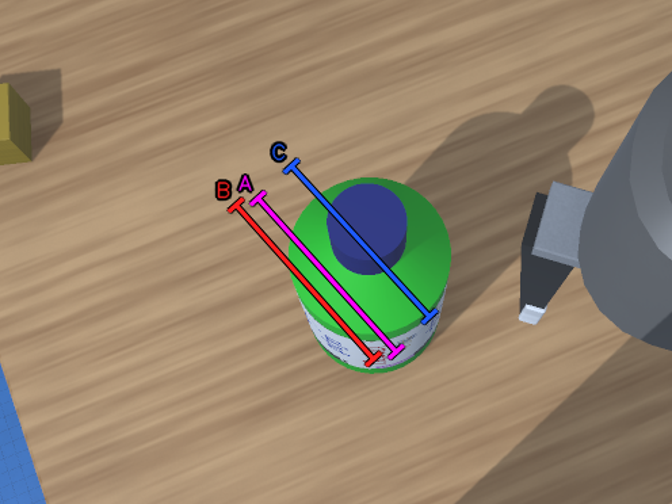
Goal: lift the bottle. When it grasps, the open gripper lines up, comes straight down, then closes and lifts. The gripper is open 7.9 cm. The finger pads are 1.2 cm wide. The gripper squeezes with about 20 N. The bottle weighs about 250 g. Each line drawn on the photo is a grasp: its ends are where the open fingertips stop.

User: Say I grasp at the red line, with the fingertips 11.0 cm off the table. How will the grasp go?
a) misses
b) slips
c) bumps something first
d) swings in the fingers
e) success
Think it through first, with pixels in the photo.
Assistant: Open fingertips: (236, 205) and (373, 359)
Way in: clear.
Between the pads: nothing. They close 0.2 cm to the side of it.
Answer: a
